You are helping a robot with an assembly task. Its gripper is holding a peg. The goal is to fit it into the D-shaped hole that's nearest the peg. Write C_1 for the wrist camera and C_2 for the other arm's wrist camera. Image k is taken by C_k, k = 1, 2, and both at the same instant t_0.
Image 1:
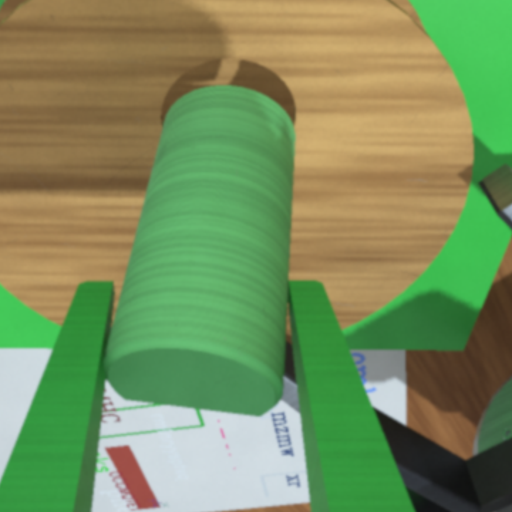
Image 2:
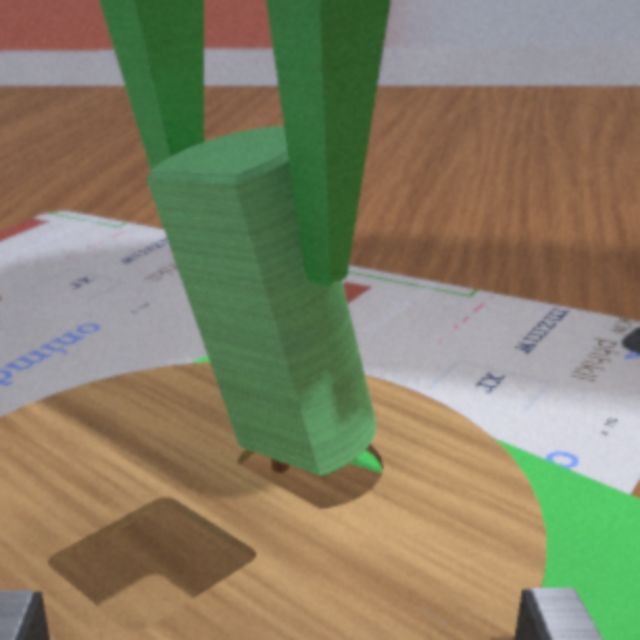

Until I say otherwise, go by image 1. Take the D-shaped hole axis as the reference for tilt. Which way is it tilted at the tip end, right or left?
right

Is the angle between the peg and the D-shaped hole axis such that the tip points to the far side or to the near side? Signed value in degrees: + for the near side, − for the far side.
8

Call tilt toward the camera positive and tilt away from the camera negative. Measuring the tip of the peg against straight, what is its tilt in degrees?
+8°
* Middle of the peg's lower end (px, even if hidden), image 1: [229, 132]
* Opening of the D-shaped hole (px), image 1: [228, 118]
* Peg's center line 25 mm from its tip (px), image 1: [216, 217]
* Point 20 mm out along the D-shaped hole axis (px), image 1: [231, 171]
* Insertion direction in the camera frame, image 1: [-0.01, -0.61, 0.79]
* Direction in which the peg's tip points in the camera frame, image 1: [0.13, -0.72, 0.69]
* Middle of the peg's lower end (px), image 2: [307, 443]
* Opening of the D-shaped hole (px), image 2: [308, 466]
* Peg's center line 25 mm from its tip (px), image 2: [276, 339]
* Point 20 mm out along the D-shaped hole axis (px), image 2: [304, 384]
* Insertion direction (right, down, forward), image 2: [0.05, 0.82, 0.57]
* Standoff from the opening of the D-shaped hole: 0.0059 m
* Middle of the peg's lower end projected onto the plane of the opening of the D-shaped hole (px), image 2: [308, 466]
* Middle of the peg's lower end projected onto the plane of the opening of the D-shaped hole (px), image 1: [228, 118]

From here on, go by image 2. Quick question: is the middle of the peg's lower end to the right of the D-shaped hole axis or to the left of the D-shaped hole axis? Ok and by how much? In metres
0.0000 m
